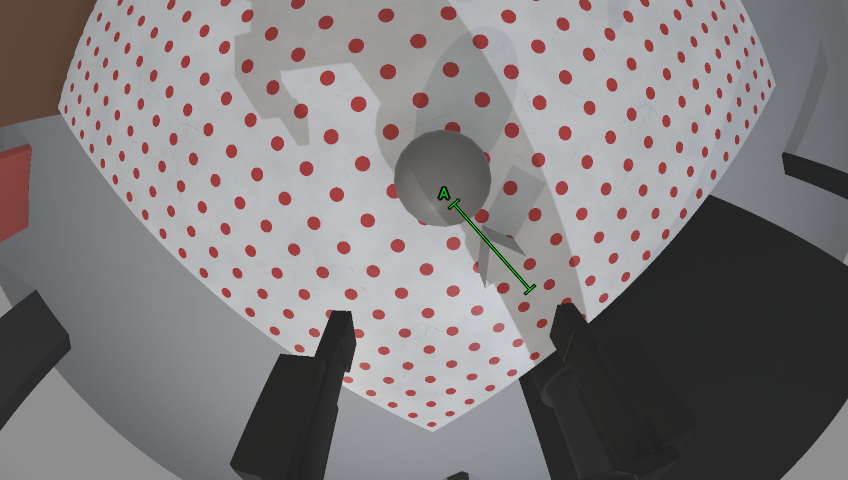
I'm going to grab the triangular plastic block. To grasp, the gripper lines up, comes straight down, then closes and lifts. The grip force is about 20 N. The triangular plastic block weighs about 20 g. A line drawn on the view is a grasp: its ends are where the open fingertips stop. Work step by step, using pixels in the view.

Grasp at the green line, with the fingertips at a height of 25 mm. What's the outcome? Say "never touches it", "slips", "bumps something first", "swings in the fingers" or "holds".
Open fingertips: (453, 204) and (529, 289)
Way in: a finger hits the ball at (458, 202).
Answer: bumps something first
